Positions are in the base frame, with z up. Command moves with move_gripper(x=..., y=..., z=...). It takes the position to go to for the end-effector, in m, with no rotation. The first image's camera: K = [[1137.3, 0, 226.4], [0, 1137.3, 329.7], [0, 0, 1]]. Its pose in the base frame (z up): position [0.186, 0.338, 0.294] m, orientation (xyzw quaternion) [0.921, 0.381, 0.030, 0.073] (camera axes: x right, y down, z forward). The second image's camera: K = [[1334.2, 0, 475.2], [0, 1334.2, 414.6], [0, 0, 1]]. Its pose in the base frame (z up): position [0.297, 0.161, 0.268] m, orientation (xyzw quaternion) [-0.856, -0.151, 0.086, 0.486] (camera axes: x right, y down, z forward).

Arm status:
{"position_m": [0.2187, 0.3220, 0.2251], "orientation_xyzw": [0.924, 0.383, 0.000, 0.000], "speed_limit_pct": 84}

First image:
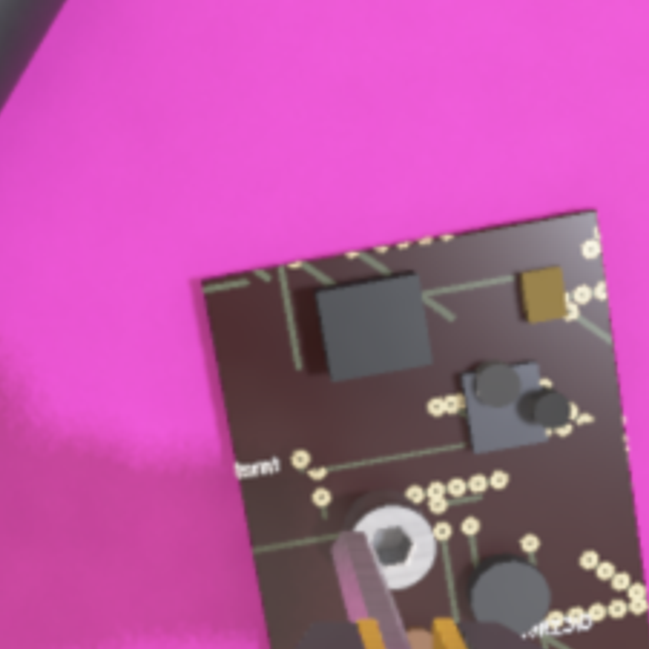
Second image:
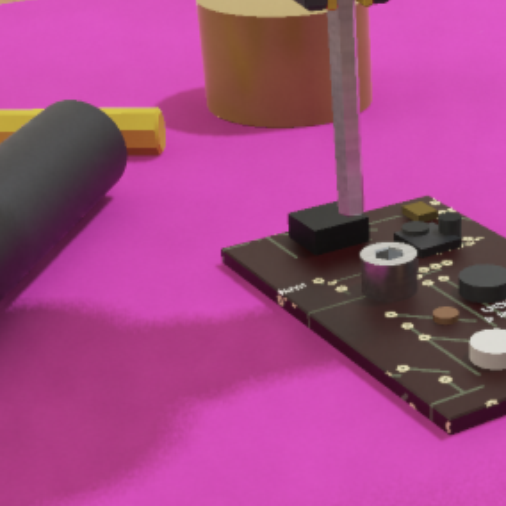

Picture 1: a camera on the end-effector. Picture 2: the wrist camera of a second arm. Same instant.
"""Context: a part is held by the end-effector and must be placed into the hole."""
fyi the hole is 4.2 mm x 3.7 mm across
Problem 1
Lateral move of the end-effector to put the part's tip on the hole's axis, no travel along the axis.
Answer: move_gripper(x=0.2235, y=0.3236, z=0.2251)
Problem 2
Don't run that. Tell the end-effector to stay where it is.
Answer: move_gripper(x=0.2187, y=0.3220, z=0.2251)
